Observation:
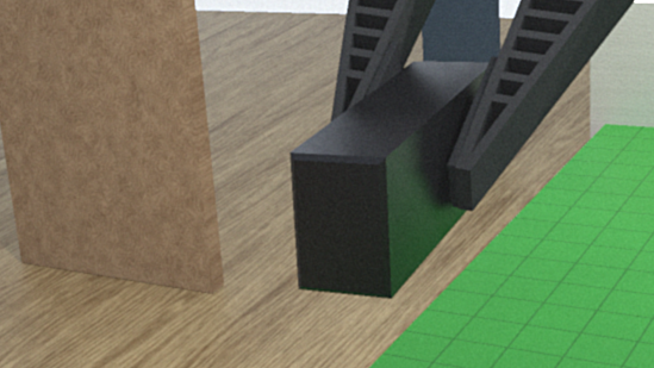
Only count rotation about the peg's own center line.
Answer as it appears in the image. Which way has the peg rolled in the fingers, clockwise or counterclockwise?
Counterclockwise
